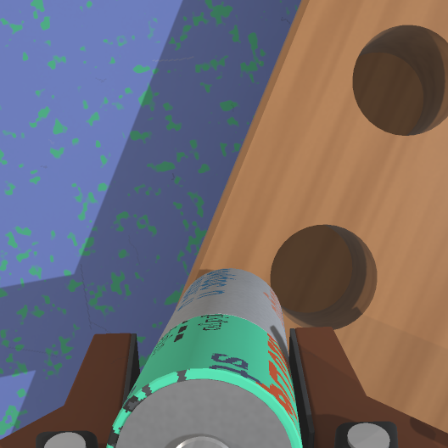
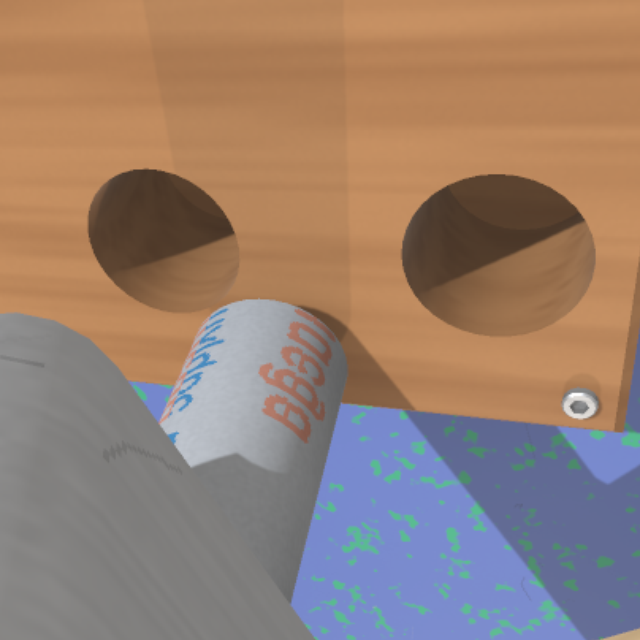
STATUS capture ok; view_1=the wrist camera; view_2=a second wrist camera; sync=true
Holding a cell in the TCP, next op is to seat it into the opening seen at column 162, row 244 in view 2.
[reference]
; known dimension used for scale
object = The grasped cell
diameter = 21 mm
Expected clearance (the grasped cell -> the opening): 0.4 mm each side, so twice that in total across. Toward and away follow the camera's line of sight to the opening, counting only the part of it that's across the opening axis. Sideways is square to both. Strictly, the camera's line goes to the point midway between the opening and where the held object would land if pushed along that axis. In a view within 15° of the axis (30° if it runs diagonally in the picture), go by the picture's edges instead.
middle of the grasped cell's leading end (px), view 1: (229, 320)
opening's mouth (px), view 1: (323, 278)
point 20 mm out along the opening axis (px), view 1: (341, 289)
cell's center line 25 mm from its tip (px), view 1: (223, 353)
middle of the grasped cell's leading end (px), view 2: (270, 361)
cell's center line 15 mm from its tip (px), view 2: (244, 437)
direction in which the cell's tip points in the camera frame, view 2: [0.27, -0.69, 0.67]
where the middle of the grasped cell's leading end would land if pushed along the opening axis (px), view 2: (278, 343)
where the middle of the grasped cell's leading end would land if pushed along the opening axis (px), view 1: (229, 317)

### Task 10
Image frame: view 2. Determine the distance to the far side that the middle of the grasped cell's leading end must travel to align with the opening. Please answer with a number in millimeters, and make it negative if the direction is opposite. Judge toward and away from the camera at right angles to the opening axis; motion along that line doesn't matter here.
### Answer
-4.1

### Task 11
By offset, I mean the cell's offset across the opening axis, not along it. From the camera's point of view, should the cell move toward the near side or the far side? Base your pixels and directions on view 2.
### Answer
Toward the near side.

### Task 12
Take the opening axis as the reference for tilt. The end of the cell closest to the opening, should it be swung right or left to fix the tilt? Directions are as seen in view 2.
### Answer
It should be swung right.

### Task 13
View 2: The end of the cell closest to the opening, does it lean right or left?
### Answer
It leans left.

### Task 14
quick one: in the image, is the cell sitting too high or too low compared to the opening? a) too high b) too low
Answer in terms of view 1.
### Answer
b

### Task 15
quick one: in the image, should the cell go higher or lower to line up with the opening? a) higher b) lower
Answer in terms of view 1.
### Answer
a
